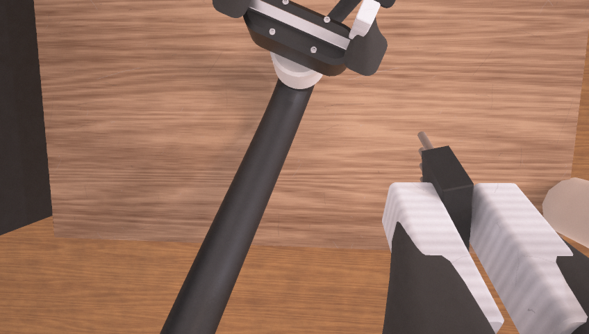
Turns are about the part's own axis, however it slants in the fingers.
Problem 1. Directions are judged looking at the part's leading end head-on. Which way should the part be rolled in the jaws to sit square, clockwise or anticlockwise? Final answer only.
anticlockwise
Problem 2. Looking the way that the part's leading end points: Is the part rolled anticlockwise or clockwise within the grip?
anticlockwise
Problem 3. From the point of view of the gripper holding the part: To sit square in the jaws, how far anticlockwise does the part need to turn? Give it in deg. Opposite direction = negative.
-15
